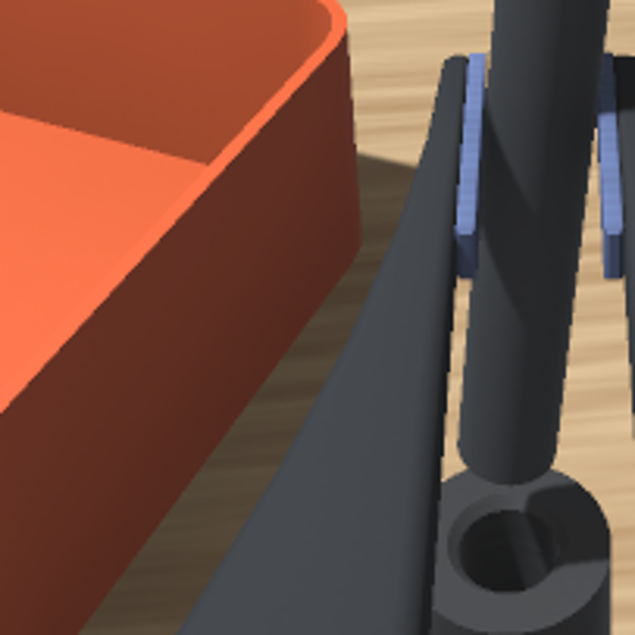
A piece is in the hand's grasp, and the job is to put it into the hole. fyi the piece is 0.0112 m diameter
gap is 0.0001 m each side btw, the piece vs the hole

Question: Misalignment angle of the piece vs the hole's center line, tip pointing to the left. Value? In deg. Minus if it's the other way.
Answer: 5

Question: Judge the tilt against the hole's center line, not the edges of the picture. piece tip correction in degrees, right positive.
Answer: 5

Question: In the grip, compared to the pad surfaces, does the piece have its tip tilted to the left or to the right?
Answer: left

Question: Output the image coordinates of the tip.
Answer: (507, 445)

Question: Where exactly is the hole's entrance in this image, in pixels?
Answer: (508, 542)

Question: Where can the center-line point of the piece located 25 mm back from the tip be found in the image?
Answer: (524, 269)

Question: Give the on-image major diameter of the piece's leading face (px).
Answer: 100

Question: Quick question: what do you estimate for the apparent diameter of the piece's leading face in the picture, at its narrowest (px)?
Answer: 77

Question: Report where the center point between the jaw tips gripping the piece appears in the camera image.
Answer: (541, 73)

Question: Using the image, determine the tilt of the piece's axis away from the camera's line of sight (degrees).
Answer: 44

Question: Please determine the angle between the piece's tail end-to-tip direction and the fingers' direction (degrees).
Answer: 90

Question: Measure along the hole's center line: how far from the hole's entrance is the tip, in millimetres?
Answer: 13.4 mm

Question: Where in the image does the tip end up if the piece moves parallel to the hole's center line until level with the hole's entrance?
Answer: (509, 532)

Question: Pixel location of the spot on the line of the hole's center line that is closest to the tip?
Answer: (505, 455)
